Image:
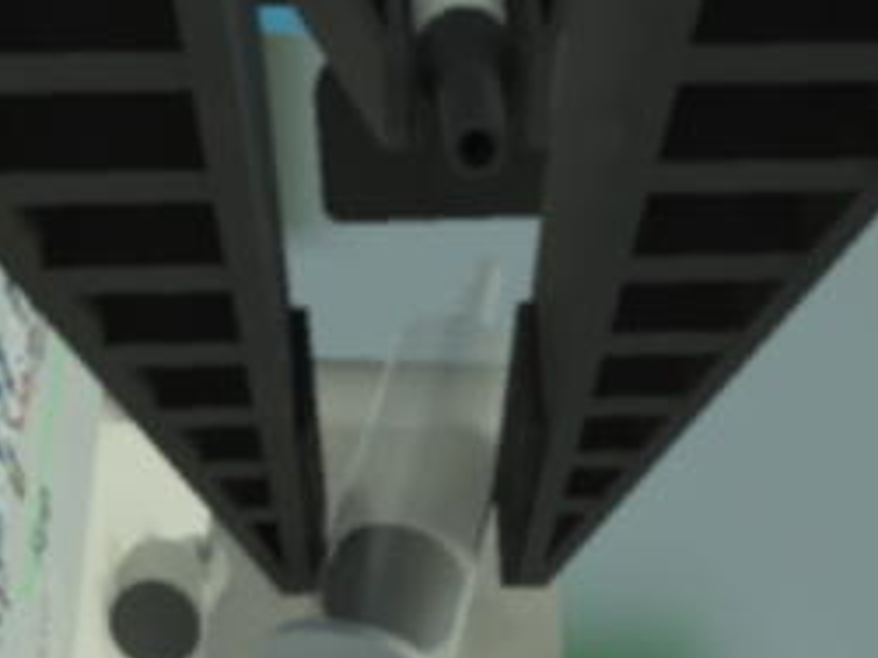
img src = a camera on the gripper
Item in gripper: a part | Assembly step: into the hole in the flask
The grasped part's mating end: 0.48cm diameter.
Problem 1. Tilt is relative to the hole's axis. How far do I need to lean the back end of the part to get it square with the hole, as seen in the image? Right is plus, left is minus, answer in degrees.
17°
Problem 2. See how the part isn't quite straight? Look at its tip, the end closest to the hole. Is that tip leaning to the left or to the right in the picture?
Right
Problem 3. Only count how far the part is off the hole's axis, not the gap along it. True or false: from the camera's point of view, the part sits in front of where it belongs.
True
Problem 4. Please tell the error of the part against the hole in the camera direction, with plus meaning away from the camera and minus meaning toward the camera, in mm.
-3.5 mm
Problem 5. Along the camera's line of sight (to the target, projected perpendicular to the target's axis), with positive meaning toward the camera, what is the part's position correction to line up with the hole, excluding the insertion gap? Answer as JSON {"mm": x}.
{"mm": -3.5}
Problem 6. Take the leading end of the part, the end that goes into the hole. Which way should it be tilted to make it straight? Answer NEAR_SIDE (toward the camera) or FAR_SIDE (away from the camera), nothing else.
FAR_SIDE
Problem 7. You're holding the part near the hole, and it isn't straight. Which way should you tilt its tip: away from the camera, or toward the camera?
away
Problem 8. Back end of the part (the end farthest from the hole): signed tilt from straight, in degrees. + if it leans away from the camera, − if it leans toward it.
6°
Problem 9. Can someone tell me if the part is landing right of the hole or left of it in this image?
It's landing left of it.
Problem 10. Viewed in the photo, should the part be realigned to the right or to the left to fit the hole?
Right
